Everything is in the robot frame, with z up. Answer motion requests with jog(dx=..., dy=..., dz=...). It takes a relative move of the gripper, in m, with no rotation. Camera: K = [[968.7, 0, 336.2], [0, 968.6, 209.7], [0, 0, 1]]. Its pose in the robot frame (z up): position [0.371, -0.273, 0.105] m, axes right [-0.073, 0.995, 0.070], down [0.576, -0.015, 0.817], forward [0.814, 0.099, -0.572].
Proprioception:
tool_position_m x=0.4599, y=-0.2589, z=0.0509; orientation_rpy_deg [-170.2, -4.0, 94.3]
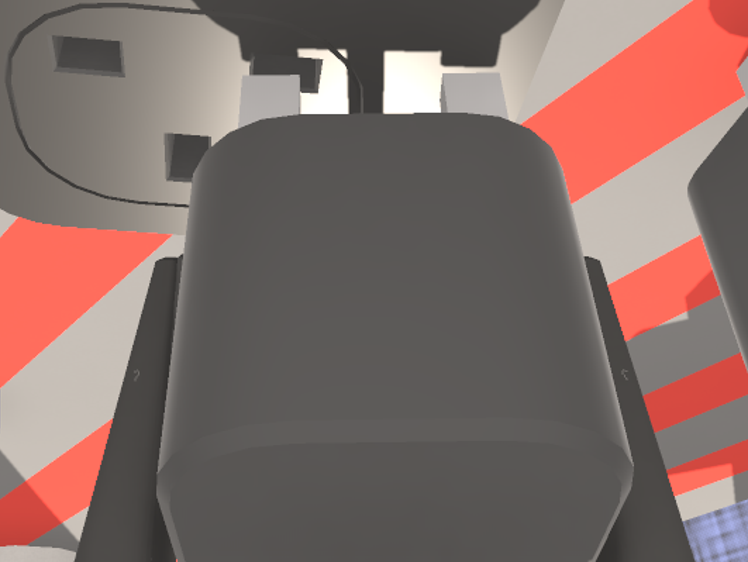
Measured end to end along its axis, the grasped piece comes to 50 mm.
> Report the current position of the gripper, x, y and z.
x=0.4599, y=-0.2589, z=0.0509
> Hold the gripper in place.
jog(dx=0.0000, dy=0.0000, dz=0.0000)
